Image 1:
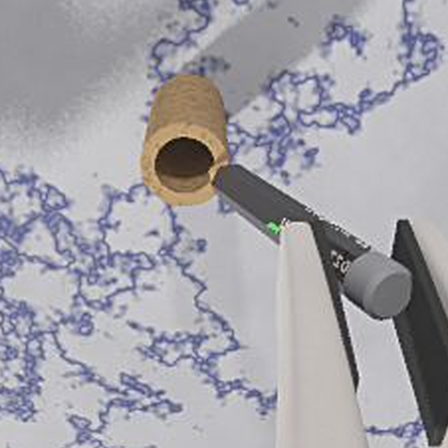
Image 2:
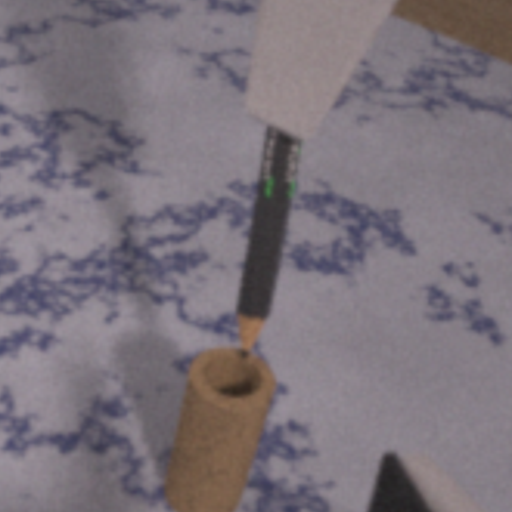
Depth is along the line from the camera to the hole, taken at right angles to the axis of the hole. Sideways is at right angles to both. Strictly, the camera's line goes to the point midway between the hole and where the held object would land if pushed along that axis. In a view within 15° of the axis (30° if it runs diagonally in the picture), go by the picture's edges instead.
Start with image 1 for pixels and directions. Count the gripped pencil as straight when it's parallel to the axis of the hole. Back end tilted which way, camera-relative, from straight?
Toward the camera.
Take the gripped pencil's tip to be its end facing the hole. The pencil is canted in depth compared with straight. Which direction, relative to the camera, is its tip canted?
Away from the camera
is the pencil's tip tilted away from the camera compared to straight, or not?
yes
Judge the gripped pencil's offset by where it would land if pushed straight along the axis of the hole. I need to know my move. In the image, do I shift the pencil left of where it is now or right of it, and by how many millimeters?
Left of it, 6.9 mm
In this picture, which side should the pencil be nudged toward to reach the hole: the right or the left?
It should be nudged toward the left.
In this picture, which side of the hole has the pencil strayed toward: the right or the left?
It has strayed toward the right.
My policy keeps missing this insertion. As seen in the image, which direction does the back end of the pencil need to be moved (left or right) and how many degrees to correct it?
Left, 20 degrees
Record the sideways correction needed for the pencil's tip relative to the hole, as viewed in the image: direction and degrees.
Right, 20°
